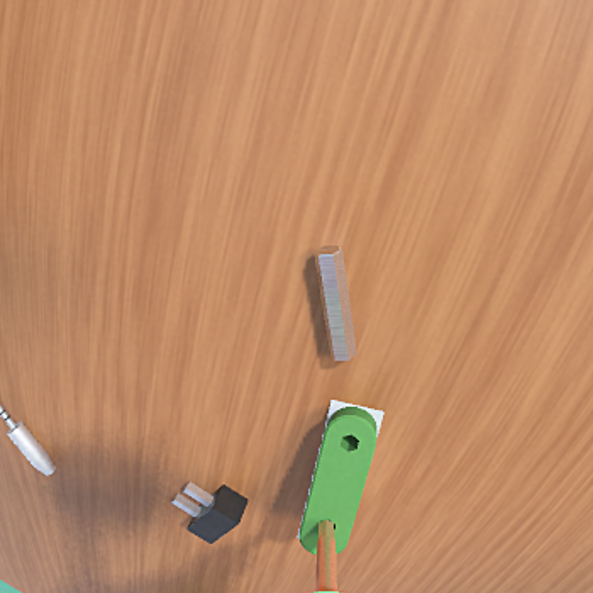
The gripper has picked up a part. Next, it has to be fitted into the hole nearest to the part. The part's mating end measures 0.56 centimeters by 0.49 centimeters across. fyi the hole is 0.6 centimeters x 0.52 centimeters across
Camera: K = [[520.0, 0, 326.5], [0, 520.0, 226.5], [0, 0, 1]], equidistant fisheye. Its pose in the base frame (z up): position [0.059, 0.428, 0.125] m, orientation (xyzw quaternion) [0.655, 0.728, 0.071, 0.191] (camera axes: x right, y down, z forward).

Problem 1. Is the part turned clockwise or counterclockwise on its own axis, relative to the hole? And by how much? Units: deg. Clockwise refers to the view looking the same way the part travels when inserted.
Can't tell exactly from this view: probably between 0 deg and 29 deg counterclockwise. I'd look again from closer, or from another side.

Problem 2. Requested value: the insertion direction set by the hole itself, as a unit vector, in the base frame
[0.39, -0.04, -0.92]

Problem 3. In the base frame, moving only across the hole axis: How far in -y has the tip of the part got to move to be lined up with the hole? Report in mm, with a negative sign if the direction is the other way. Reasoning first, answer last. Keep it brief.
Move right ≈ 0.3 mm, along [0.05, 1.00, -0.02]
Move away from the camera ≈ 0.5 mm, along [0.92, -0.04, 0.39]
y: 0.3 × 1.0 + 0.5 × -0.04 = 0.3 mm
Final answer: -0.3

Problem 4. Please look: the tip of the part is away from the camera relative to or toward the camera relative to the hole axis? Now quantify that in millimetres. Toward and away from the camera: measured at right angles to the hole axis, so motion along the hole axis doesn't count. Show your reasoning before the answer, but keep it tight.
Tip at (326, 526), hole at (327, 526)
Gap along the axis ≈ 0.4 mm
Pushed straight in, it lands at (326, 525)
Its miss has a component of 1.3 px toward the camera
Scale that way ≈ 2.53 px/mm
Offset = 1.3 / 2.53 = 0.5 mm
Final answer: toward, 0.5 mm

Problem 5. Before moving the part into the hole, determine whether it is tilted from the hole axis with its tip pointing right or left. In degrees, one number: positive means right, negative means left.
-6

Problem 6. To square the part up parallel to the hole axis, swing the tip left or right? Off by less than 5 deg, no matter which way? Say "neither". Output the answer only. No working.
right

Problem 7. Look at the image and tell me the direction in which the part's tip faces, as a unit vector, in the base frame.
[0.37, -0.15, -0.92]
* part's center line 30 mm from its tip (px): (326, 582)
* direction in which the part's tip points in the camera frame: [0.00, 0.00, 1.00]
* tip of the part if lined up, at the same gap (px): (326, 527)
